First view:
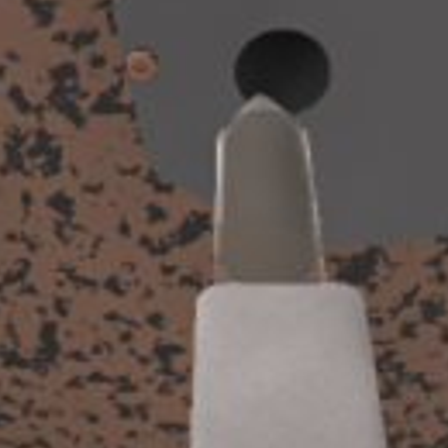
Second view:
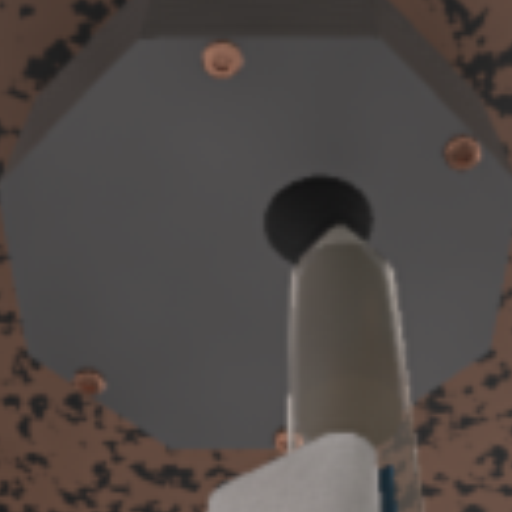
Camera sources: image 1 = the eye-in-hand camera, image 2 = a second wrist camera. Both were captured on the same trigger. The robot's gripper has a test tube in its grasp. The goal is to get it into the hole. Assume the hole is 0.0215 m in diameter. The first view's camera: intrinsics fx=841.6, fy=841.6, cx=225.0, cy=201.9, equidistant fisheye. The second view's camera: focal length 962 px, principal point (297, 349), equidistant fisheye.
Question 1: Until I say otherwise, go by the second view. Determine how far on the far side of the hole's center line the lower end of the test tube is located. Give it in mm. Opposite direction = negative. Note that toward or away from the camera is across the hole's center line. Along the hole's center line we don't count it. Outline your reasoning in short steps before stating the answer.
The second view: tip at (339, 236), hole at (318, 223)
The first view: tip at (260, 104), hole at (282, 73)
Let g be the gap along the axis, d the offset away from the second view's camera, and s the offset to the right in the second view
s ≈ 3.7 mm
In the second view it looks 2.8 mm out along the axis: 0.54 g + 0.84 d - 0.02 s = 2.8
In the first view it looks 6.1 mm out along the axis: 0.45 g - 0.74 d - 0.5 s = 6.1
Solving: g = 11.3 mm, d = -3.9 mm
So: -3.9
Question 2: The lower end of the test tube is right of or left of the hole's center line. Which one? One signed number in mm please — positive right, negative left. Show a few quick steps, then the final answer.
Tip at (339, 236), hole at (318, 223)
Gap along the axis ≈ 11.2 mm
Pushed straight in, it lands at (335, 204)
Its miss has a component of 18.9 px right
Scale that way ≈ 5.15 px/mm
Offset = 18.9 / 5.15 = 3.7 mm
So: +3.7
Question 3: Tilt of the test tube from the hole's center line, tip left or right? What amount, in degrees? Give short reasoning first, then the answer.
Tip at (339, 236)
50 mm back along its center line: (350, 423)
If it were straight, that would be at (365, 430)
The difference has a component of 14.3 px left
At about 7.0 px/mm, that's 14.3 / 7.0 = 2.0 mm
Its rear end leans asin(2.0 / 50) = 2° that way, so its tip points right
So: right, 2 deg
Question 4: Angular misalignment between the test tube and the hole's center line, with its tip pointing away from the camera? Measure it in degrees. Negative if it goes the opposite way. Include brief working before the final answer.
If it were straight, the test tube would be seen about 34° from end-on
It's seen about 32° from end-on
Its rear end leans 34 - 32 = 2° towards the camera, so its tip points away from the camera
So: +2
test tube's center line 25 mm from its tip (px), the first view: (264, 175)
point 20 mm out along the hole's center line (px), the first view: (286, 118)
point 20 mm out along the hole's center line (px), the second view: (325, 283)
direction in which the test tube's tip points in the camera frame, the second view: [0.00, -0.62, 0.78]
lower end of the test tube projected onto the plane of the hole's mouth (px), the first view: (259, 79)
